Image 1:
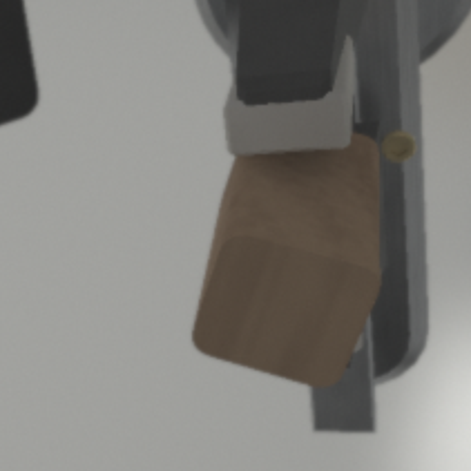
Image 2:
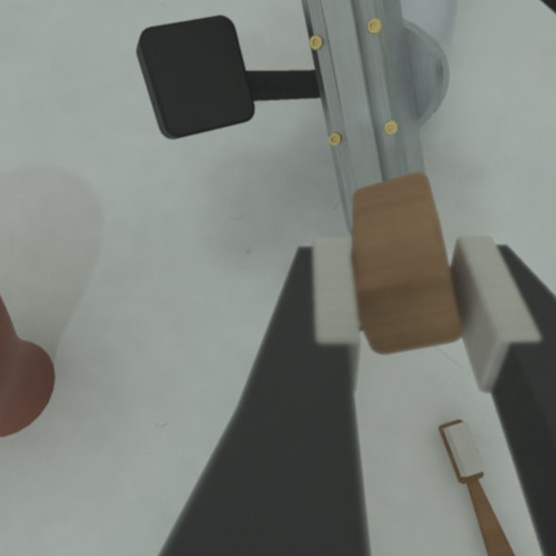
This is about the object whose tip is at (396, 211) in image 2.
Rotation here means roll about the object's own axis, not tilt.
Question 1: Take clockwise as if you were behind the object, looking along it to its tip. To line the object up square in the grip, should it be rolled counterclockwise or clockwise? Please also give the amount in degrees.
clockwise, 21°
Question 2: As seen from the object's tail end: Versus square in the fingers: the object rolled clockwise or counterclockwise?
counterclockwise
